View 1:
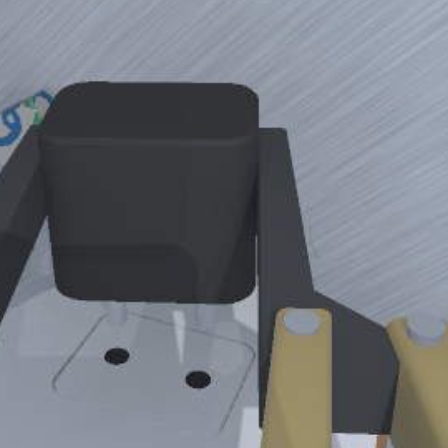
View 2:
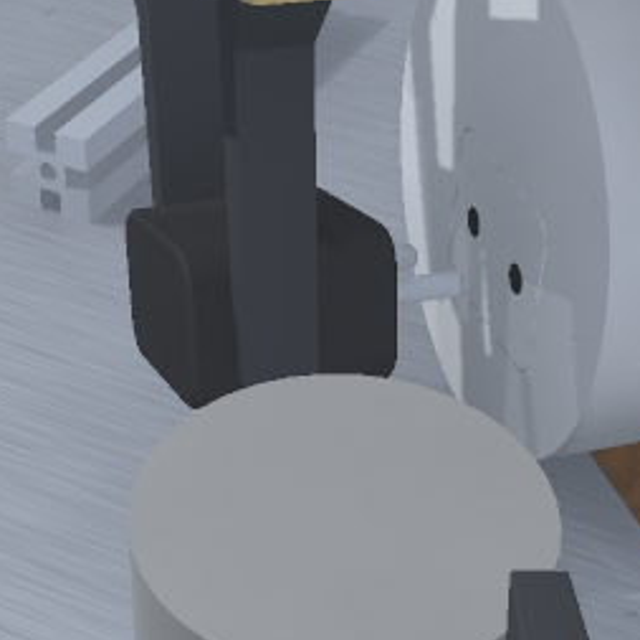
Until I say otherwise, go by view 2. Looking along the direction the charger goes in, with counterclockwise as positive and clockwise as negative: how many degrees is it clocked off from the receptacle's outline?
17°
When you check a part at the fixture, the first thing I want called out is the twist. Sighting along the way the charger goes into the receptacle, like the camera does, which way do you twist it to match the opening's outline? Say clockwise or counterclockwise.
clockwise
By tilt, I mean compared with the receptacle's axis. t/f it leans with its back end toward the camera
true
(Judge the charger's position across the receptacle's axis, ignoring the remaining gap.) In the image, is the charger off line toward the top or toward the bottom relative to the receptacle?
Toward the bottom
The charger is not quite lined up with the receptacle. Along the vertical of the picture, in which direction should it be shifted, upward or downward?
Upward
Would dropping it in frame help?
No
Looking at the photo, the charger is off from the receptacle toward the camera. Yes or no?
No
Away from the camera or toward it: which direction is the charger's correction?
Toward the camera.
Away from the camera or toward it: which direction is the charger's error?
Away from the camera.
